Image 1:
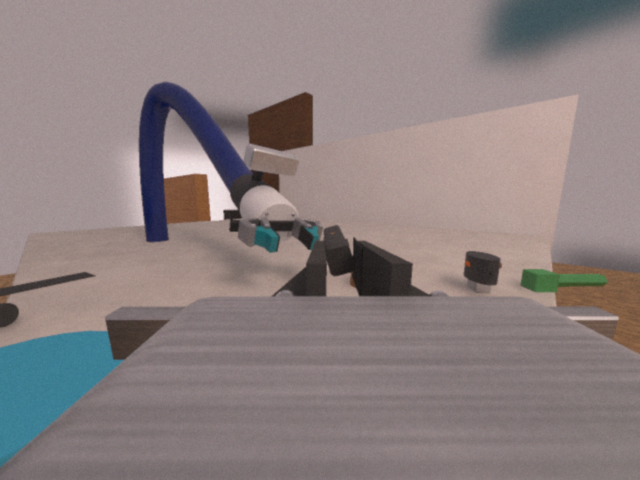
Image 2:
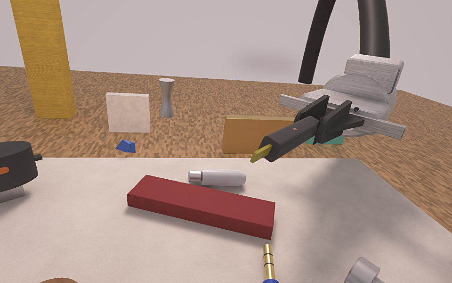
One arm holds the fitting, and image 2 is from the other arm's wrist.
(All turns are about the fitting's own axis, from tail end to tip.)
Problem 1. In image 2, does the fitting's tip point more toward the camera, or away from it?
toward
